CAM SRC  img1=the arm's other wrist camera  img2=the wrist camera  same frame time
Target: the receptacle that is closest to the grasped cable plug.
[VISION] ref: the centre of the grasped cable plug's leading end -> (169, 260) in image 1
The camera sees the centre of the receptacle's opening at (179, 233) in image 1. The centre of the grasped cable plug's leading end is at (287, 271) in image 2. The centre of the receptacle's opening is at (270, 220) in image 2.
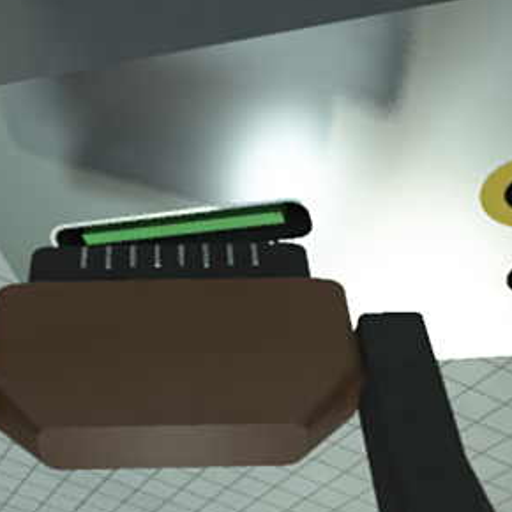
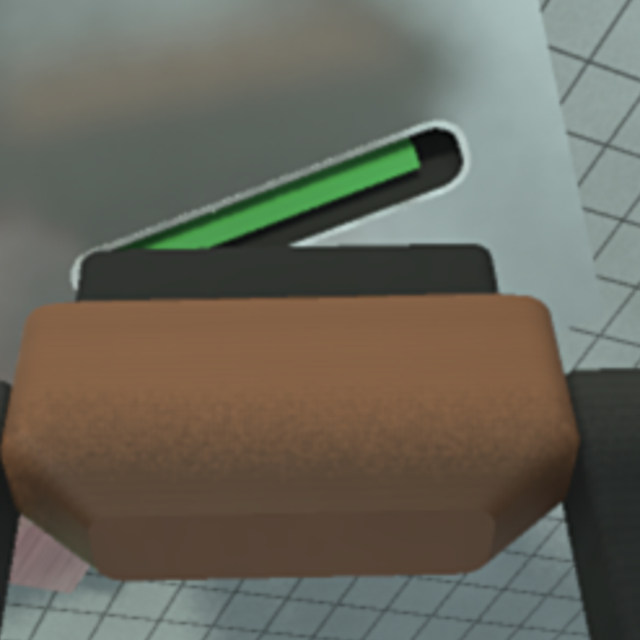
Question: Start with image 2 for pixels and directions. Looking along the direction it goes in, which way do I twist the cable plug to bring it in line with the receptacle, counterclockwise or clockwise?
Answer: Twist it 17° counterclockwise.

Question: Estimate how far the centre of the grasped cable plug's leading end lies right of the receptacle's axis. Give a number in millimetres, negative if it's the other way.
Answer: 0.1

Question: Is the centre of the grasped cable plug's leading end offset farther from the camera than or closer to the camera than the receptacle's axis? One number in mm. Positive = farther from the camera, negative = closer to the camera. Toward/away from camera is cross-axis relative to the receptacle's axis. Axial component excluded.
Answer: 1.0

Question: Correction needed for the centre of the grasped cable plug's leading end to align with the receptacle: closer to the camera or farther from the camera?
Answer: Closer

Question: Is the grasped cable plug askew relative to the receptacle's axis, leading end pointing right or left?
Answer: Right

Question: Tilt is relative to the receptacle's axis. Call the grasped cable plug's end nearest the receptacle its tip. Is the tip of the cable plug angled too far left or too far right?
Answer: Too far right
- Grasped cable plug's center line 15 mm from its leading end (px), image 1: (171, 355)
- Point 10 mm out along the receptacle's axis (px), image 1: (166, 291)
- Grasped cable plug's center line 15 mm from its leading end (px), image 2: (289, 410)
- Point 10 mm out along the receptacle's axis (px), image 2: (293, 297)
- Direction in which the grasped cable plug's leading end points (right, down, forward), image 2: [-0.02, -0.69, 0.72]
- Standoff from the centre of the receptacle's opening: 5.7 mm
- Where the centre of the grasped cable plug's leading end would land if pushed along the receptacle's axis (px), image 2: (274, 228)
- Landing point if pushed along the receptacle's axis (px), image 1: (176, 227)

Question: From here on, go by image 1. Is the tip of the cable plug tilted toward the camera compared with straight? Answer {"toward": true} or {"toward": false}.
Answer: {"toward": false}

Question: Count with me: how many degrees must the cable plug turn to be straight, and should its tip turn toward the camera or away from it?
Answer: 4 degrees, toward the camera.
